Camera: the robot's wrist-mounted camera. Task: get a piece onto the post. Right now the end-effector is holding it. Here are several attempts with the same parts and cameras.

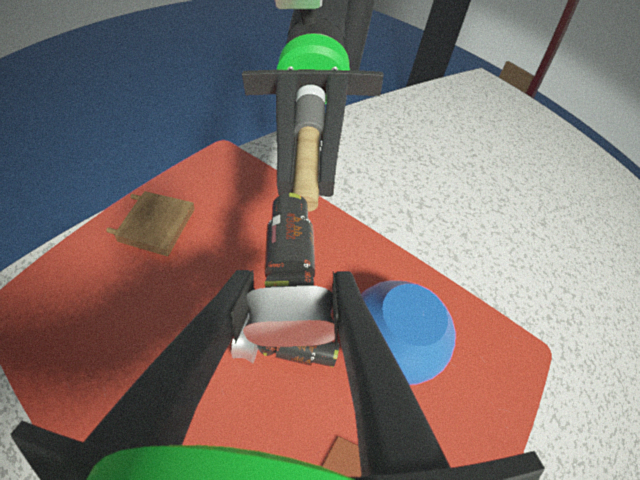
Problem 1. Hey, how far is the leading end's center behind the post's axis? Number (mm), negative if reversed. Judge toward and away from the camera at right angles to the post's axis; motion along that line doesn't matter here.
-6
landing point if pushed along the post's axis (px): (290, 196)
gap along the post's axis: 6 mm

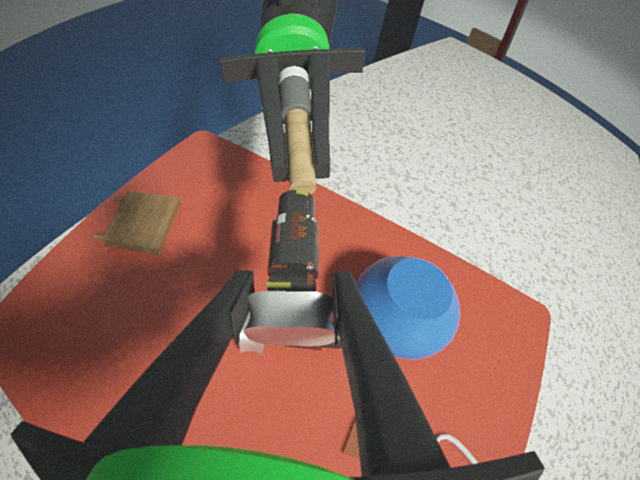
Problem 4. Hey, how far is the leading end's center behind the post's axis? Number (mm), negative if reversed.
-3
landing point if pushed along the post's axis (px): (295, 185)
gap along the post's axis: 9 mm

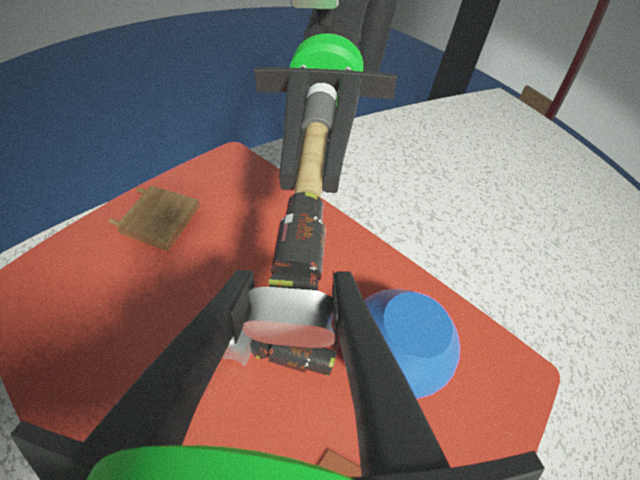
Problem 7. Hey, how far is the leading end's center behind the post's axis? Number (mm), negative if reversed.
0
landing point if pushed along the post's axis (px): (306, 198)
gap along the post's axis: 3 mm
